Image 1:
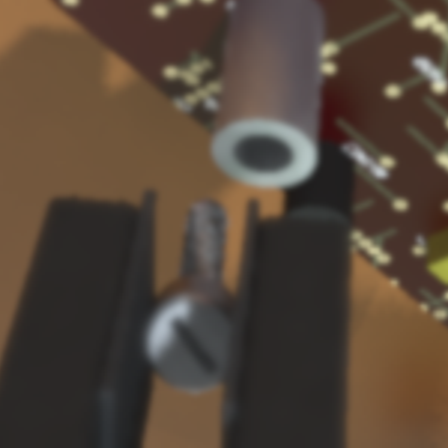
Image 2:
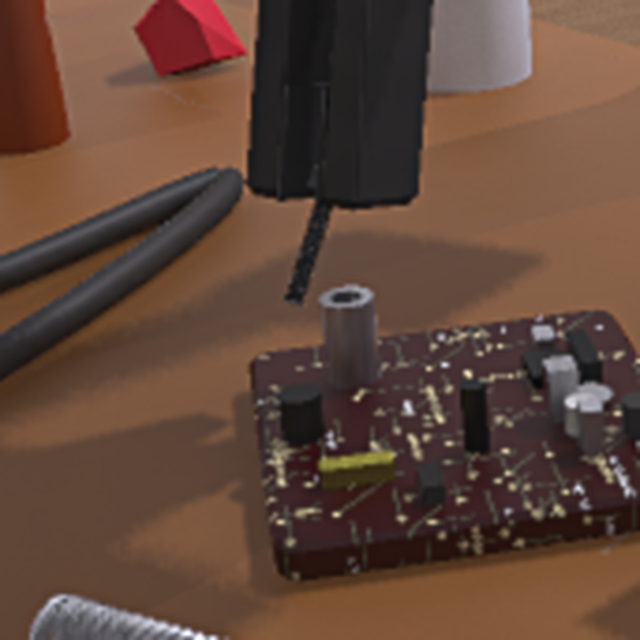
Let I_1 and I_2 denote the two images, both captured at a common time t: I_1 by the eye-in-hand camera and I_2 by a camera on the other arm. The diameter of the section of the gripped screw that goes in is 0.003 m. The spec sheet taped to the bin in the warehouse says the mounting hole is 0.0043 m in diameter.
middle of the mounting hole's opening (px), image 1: [263, 154]
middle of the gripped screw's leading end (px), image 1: [207, 218]
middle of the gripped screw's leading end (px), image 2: [293, 304]
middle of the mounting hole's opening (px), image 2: [346, 297]
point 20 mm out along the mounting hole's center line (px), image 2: [331, 155]
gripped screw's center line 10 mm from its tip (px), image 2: [315, 232]
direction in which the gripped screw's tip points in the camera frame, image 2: [-0.28, 0.95, -0.10]
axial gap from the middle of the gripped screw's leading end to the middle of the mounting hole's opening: 0.9 mm
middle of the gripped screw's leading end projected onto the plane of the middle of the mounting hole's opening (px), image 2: [293, 310]
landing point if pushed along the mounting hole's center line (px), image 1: [209, 207]
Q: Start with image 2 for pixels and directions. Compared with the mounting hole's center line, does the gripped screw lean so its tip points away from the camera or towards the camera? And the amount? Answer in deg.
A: 26 deg towards
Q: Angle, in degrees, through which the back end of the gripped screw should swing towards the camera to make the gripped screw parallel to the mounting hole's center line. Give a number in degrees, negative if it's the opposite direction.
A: 26
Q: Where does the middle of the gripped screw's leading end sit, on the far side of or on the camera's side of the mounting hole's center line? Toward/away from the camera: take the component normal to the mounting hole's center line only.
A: camera's side
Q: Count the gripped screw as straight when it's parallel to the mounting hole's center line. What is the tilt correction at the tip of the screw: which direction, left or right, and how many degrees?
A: Right, 23°
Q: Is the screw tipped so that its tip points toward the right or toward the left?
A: Its tip points toward the left.
